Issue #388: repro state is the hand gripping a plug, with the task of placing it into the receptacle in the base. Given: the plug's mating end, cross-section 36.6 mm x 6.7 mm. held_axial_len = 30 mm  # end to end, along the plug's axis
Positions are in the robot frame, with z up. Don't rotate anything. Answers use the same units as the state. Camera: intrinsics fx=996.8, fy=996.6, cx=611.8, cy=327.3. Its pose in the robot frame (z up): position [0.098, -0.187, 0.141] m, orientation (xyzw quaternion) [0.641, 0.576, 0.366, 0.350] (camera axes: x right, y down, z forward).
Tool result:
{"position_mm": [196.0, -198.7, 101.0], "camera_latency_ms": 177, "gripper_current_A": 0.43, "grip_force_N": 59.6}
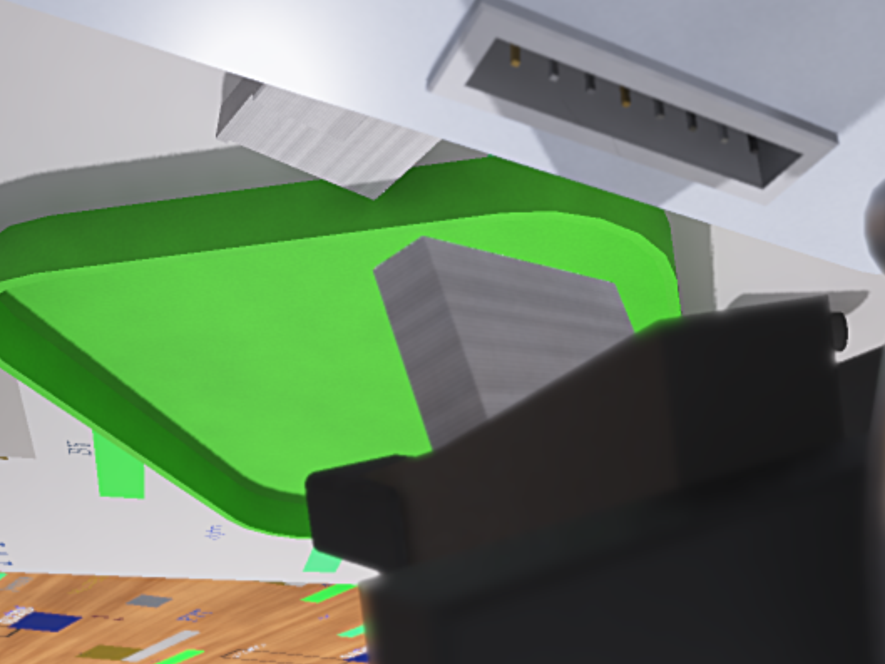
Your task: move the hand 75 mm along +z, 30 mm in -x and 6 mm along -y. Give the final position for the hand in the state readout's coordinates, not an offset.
[166.0, -204.7, 176.0]
